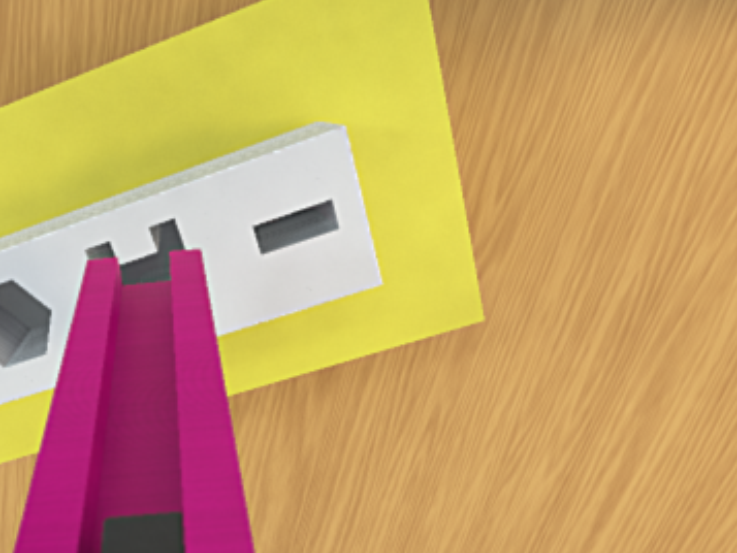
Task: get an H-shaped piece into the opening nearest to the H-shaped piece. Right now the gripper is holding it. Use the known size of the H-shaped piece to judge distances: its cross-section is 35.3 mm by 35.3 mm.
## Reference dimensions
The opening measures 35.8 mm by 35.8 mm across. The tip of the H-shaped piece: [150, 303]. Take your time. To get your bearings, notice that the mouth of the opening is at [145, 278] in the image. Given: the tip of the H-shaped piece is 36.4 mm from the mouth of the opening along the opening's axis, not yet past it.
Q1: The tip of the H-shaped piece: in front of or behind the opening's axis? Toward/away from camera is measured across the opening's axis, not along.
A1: In front

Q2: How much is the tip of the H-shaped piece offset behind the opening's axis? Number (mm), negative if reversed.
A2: -2.5

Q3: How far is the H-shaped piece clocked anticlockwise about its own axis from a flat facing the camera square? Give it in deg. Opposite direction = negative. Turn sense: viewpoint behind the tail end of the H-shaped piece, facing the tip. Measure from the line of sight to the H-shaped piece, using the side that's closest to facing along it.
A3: 7

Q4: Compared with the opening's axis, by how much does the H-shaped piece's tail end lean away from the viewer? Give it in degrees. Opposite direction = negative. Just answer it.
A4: 7

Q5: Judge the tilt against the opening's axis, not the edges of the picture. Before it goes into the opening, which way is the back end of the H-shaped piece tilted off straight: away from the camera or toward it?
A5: The back end is tilted 7° away from the camera.

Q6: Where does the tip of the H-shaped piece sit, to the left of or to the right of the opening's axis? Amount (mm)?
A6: Right, 3.6 mm

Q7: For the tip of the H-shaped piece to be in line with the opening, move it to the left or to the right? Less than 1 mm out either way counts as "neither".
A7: Left

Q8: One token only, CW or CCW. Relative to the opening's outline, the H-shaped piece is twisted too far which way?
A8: CW

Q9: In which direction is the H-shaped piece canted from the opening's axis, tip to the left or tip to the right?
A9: Left

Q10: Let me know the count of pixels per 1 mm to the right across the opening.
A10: 2.6

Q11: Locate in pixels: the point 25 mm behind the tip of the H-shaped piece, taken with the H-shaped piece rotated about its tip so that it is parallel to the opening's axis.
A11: [145, 330]

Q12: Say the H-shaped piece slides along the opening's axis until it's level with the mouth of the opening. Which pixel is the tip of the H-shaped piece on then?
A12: [156, 274]
